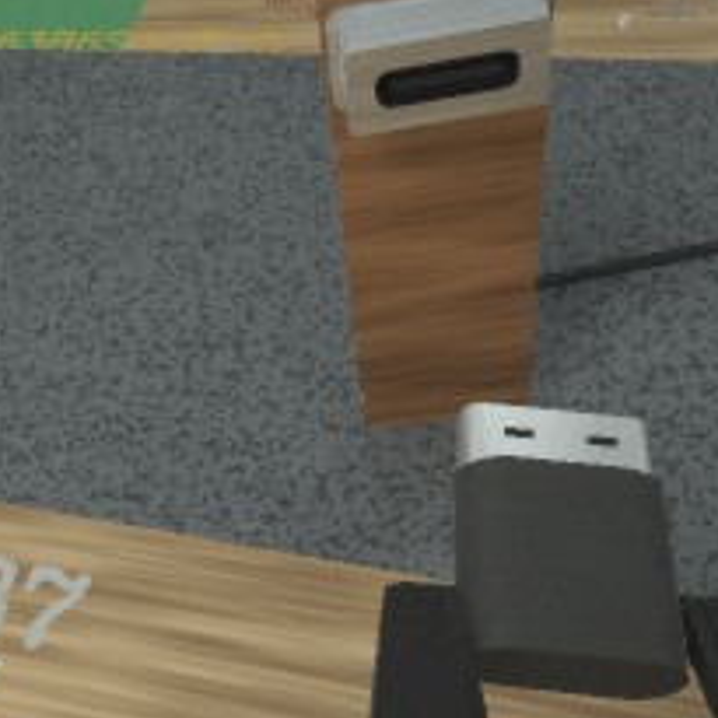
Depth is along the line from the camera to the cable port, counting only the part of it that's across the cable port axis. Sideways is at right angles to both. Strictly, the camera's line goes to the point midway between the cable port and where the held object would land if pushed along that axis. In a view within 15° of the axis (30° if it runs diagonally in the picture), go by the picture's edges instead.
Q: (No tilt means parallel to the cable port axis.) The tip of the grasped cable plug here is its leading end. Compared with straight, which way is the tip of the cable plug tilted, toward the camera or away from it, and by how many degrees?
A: Toward the camera, 2°
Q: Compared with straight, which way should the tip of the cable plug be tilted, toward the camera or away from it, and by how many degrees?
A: Away from the camera, 2°
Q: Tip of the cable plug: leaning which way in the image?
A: Right
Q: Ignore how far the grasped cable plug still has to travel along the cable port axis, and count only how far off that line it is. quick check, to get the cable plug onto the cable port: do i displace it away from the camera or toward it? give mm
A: toward the camera, 2 mm
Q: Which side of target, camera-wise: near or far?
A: Far.
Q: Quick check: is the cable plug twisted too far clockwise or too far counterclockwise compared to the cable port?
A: clockwise
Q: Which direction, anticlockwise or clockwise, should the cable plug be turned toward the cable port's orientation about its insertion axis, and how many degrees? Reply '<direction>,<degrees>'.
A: anticlockwise,13
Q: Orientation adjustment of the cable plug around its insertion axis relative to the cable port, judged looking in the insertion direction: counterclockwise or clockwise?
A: counterclockwise
